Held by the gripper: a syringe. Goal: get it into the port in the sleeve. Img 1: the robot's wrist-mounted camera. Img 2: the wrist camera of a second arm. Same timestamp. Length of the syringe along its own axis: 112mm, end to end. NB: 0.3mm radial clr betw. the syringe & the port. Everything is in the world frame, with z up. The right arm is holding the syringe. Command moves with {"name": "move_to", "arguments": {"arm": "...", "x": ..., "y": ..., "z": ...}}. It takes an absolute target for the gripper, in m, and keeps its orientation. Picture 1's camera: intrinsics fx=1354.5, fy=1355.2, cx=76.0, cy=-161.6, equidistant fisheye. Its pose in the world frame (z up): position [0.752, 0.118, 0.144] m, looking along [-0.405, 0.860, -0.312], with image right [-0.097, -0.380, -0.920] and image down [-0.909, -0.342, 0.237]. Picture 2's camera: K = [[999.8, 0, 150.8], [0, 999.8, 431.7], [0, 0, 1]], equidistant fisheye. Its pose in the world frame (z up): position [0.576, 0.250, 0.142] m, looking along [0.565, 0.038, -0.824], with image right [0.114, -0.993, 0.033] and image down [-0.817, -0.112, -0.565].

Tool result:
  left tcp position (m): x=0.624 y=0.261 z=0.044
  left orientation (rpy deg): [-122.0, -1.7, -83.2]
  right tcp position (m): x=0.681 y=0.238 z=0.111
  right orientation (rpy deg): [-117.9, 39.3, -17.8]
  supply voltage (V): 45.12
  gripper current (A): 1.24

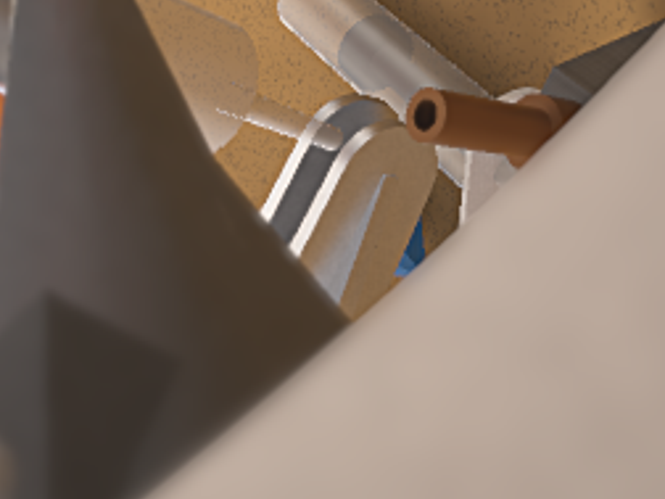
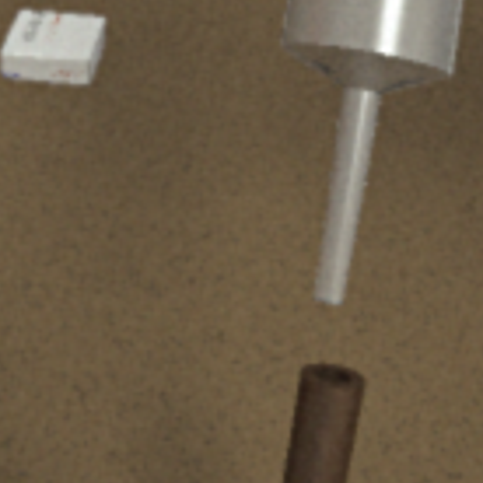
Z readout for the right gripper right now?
0.111
